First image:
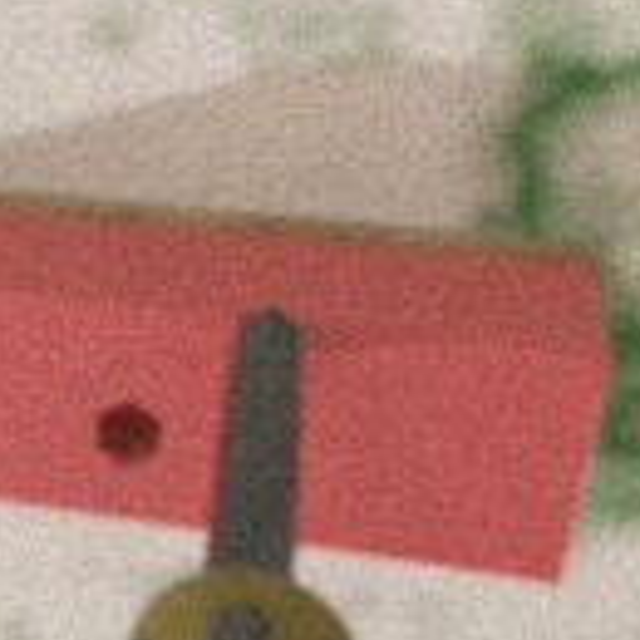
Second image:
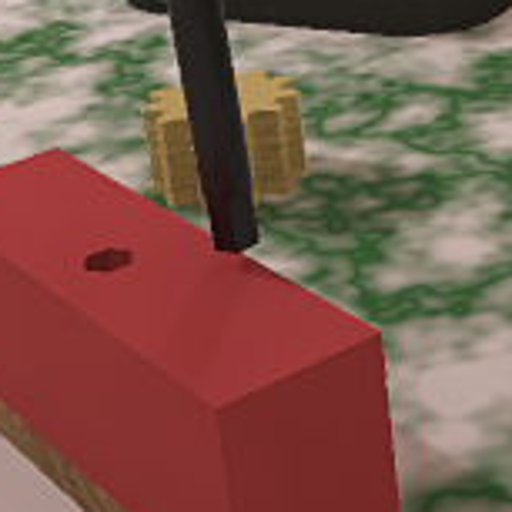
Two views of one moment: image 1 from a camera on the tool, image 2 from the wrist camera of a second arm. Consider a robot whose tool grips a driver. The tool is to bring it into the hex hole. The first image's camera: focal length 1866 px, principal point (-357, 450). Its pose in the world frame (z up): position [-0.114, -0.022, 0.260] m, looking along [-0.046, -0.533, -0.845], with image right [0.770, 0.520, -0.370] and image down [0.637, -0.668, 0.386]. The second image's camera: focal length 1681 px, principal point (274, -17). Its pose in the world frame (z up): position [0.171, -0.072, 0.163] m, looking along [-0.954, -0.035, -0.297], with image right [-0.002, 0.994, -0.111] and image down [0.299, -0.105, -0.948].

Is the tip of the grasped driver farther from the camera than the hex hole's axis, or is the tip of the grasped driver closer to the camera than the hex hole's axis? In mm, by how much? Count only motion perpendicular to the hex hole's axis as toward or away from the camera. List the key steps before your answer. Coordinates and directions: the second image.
The second image: tip at (237, 242), hex hole at (108, 260)
The first image: tip at (267, 335), hex hole at (128, 434)
Let g be the gap along the axis, d the offset away from the second image's camera, and s the offset to the right in the second image
s ≈ 21.1 mm
In the second image it looks -0.7 mm out along the axis: 0.9 g + 0.43 d - 0.02 s = -0.7
In the first image it looks 10.6 mm across the axis (right is positive): -0.97 d + 0.24 s = 10.6
Solving: g = 2.4 mm, d = -5.7 mm
So: 5.7 mm closer
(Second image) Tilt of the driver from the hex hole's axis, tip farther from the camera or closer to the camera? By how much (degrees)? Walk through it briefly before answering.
Tip at (237, 242)
30 mm back along its center line: (207, 77)
If it were straight, that would be at (214, 69)
The difference has a component of 6.2 px closer to the camera
At about 2.21 px/mm, that's 6.2 / 2.21 = 2.8 mm
Its back end leans asin(2.8 / 30) = 5° that way, so its tip points farther from the camera
So: 5° farther
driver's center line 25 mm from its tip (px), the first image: (259, 433)
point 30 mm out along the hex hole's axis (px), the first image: (87, 536)
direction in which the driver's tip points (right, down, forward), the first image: [0.31, -0.47, 0.83]
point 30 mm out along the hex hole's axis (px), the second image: (82, 90)
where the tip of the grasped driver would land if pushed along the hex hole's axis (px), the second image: (238, 255)
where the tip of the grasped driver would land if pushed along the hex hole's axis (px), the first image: (269, 328)
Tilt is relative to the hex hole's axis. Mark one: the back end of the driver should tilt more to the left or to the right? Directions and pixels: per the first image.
left
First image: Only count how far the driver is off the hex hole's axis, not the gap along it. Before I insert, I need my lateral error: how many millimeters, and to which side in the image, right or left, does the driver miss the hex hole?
11.8 mm, right
